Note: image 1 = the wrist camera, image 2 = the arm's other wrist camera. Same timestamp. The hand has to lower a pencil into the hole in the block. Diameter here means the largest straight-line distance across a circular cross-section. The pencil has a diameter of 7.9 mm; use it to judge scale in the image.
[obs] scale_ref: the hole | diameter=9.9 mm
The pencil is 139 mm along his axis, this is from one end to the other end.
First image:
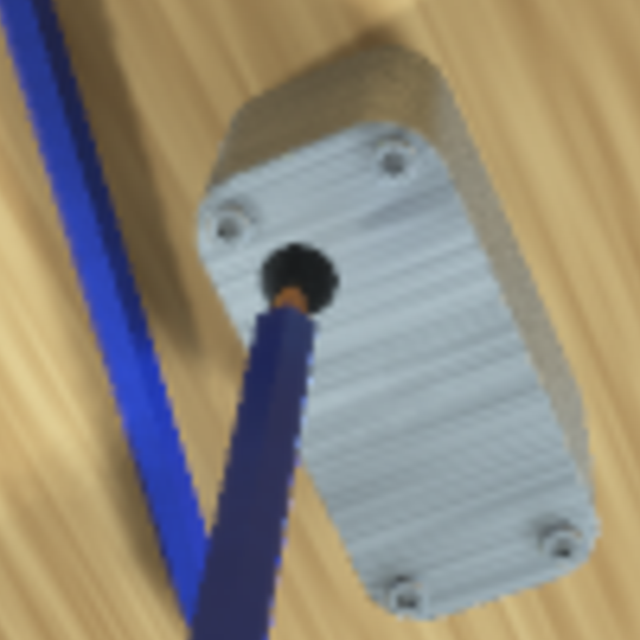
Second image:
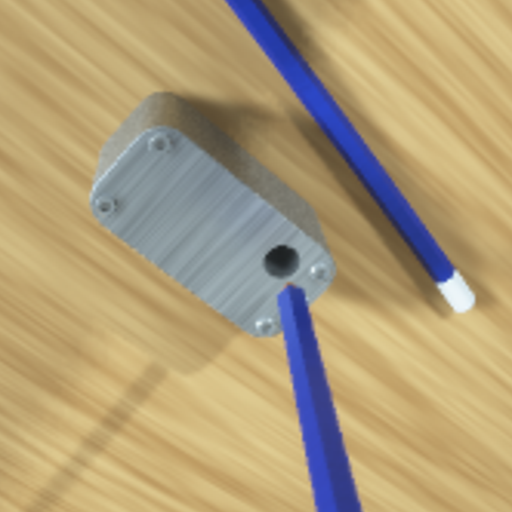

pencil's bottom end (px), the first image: [294, 284]
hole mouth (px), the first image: [298, 281]
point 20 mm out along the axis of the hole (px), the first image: [284, 348]
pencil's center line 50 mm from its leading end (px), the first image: [248, 535]
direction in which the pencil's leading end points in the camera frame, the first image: [0.19, -0.58, 0.79]
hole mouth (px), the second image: [281, 262]
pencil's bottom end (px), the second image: [288, 282]
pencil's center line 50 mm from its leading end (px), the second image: [306, 366]
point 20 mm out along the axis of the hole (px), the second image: [290, 296]
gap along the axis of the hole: 7 mm
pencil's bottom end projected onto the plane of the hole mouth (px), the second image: [285, 270]
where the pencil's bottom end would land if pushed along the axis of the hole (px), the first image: [299, 261]
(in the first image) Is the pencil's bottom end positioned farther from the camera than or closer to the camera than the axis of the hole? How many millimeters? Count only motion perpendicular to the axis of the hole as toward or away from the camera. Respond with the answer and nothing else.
closer, 3 mm
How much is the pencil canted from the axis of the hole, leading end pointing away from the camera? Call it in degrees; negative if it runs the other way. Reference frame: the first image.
-6.6
